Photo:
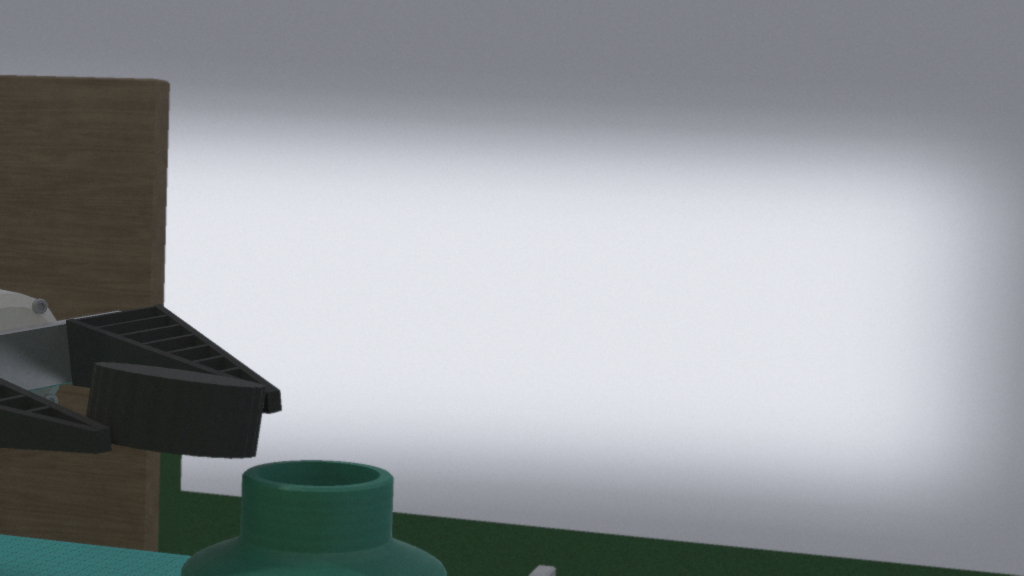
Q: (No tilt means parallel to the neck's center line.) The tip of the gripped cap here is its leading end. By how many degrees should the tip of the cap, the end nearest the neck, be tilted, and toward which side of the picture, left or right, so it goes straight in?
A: 7° to the right
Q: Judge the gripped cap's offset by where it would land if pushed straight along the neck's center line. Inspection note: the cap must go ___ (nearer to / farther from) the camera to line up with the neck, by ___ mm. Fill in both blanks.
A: Nearer to, 8 mm
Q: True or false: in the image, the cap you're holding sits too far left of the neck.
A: True
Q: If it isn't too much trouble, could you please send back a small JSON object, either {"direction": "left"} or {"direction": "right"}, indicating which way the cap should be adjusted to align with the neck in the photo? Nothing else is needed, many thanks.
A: {"direction": "right"}
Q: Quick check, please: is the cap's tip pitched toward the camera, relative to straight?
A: Yes
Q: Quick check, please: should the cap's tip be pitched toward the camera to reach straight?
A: No
